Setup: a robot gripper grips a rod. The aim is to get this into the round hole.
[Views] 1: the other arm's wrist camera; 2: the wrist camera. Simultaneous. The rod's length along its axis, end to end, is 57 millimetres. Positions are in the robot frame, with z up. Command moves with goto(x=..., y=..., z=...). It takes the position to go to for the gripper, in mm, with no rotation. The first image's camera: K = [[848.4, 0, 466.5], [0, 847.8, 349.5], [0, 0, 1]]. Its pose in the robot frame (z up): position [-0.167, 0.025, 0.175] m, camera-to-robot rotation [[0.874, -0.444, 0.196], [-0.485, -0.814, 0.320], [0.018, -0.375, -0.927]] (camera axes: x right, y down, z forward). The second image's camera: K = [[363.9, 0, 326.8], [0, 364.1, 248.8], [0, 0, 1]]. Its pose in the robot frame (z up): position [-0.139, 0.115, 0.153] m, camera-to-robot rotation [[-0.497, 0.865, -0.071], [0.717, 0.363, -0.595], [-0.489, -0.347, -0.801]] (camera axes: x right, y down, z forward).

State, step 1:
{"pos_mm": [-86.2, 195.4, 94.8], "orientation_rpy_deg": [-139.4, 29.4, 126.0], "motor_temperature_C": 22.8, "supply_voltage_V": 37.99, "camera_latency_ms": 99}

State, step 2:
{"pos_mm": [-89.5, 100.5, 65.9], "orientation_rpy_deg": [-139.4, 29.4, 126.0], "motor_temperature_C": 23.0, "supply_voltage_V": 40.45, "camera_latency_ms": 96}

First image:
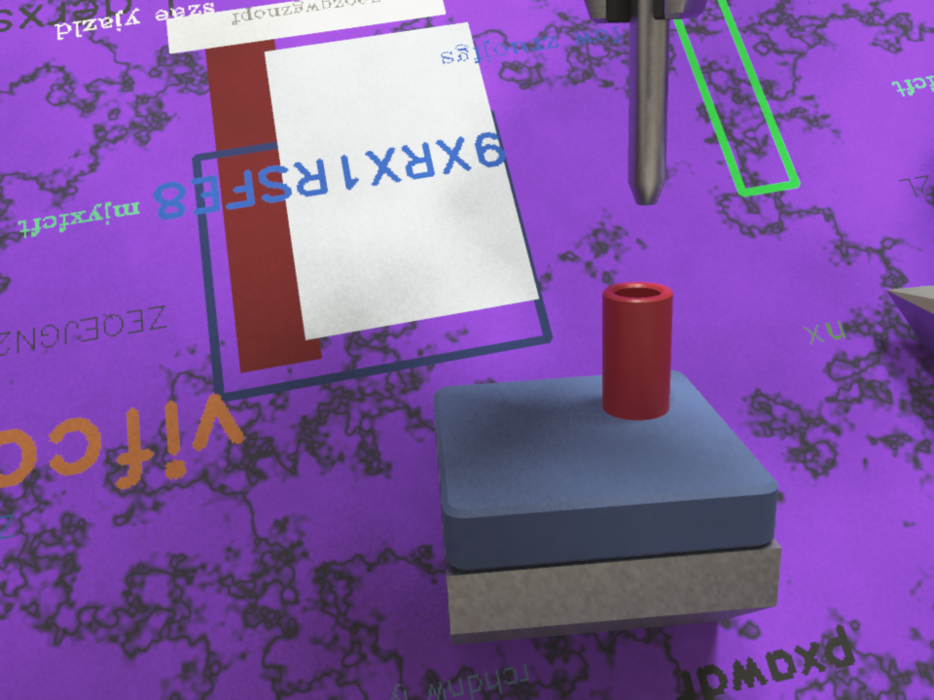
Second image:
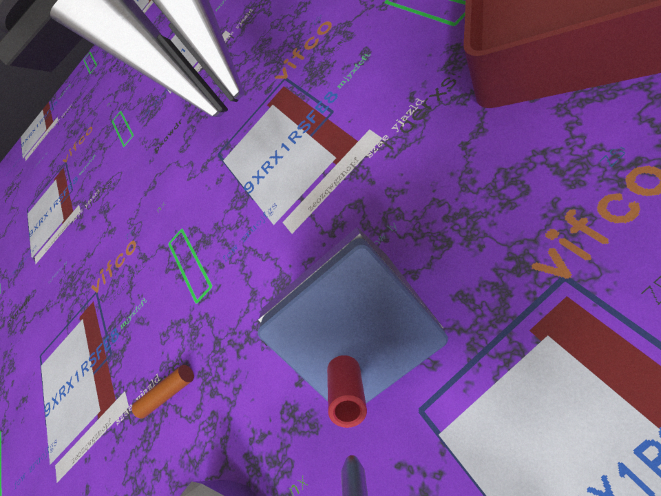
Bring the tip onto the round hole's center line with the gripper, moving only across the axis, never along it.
goto(x=-92.0, y=99.8, z=67.8)
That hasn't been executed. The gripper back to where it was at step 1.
goto(x=-86.2, y=195.4, z=94.8)
